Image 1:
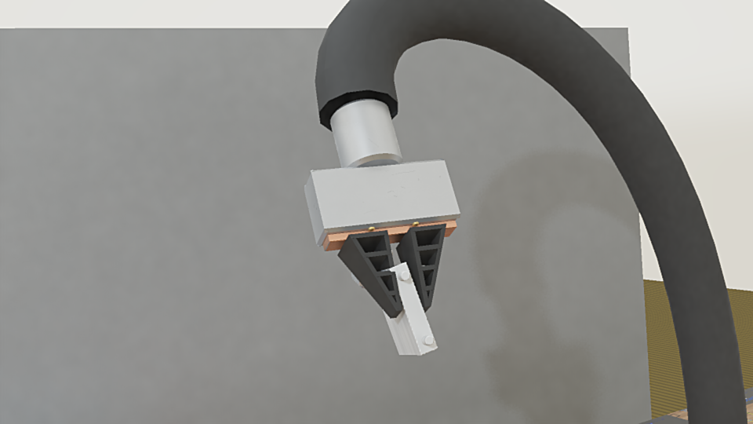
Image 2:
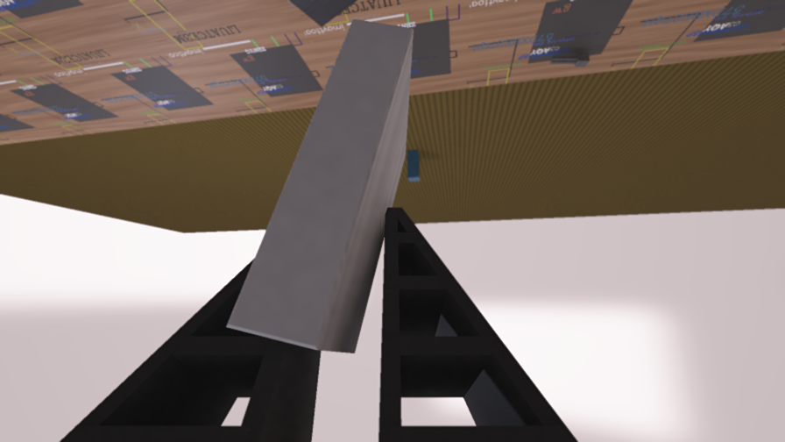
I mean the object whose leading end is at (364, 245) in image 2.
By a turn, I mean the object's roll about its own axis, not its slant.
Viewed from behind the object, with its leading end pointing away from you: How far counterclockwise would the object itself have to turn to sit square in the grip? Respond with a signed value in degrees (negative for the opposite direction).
+13
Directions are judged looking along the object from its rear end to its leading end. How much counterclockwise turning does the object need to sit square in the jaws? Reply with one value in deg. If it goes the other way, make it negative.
+13
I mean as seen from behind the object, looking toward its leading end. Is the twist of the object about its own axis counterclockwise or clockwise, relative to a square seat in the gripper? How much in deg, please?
13 degrees clockwise
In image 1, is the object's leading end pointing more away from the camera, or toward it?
toward
